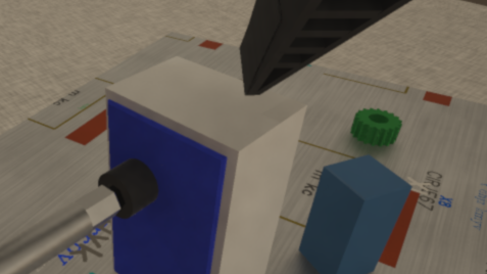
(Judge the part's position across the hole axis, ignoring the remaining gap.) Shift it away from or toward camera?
Away
